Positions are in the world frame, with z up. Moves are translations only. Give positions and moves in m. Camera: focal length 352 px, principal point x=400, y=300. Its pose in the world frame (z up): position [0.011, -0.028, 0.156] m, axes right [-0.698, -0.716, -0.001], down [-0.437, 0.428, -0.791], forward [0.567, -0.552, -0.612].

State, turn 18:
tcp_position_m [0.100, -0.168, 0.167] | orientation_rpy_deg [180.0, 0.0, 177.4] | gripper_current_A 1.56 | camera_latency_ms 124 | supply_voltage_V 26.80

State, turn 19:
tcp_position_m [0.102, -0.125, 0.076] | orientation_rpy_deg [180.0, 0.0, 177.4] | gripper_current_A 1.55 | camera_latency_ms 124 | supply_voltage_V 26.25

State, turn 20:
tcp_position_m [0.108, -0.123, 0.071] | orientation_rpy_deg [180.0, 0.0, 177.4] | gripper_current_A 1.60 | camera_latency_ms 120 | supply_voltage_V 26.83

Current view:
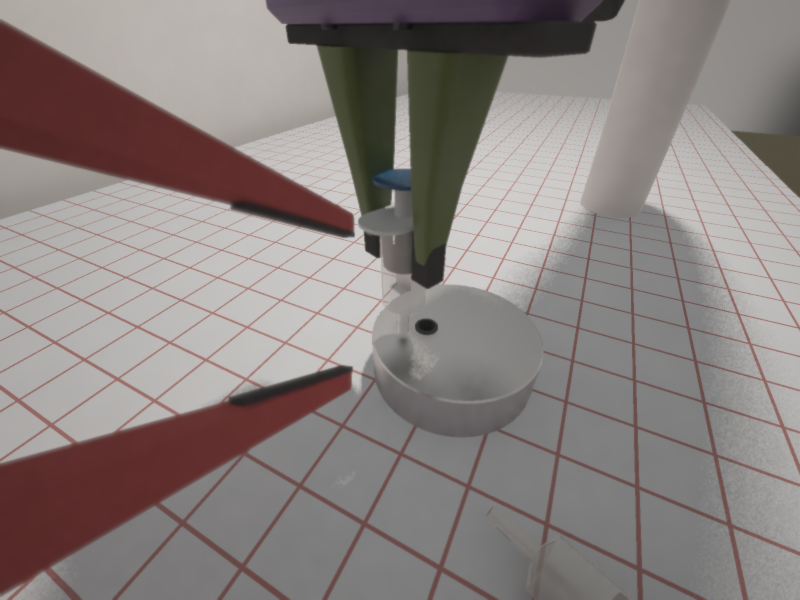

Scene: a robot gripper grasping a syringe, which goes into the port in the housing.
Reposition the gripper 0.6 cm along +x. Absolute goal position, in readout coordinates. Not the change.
[0.114, -0.123, 0.071]
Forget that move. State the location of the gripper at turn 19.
[0.102, -0.125, 0.076]
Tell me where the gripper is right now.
[0.108, -0.123, 0.071]
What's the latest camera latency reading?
120 ms
